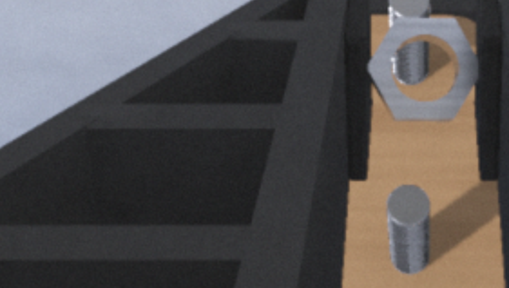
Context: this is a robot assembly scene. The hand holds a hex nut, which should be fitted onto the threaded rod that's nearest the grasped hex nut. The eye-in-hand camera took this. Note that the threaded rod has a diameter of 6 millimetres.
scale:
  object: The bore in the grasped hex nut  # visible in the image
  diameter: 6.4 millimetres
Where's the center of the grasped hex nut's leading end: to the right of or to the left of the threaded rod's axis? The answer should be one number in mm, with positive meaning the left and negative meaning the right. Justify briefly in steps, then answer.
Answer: Leading end at [421, 73], threaded rod at [408, 204]
Gap along the axis ≈ 46.9 mm
Pushed straight on, it lands at [422, 222]
Its miss has a component of 13.7 px to the right
Scale that way ≈ 7.59 px/mm
Offset = 13.7 / 7.59 = 1.8 mm
So: -1.8

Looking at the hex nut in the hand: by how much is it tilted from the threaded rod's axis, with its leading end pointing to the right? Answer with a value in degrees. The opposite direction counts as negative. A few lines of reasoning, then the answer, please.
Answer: Leading end at [421, 73]
10 mm back along its center line: [428, 62]
If it were straight, that would be at [421, 27]
The difference has a component of 6.2 px to the right
At about 10.94 px/mm, that's 6.2 / 10.94 = 0.6 mm
Its tail end leans asin(0.6 / 10) = 3° that way, so its leading end points to the left
So: -3

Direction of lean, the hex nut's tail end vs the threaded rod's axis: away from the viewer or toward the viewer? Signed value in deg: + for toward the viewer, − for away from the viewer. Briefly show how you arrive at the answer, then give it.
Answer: If it were straight, the hex nut would be seen about 25° from end-on
It's seen about 6° from end-on
Its tail end leans 25 - 6 = 19° toward the viewer, so its leading end points away from the viewer
So: 19

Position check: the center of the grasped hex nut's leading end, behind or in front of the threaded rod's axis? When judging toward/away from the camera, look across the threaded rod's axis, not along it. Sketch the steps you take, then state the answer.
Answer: Leading end at [421, 73], threaded rod at [408, 204]
Gap along the axis ≈ 46.9 mm
Pushed straight on, it lands at [422, 222]
Its miss has a component of 18.0 px toward the viewer
Scale that way ≈ 7.24 px/mm
Offset = 18.0 / 7.24 = 2.5 mm
So: In front
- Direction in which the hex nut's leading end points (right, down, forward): [-0.06, 0.09, 0.99]
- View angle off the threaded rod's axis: 19°
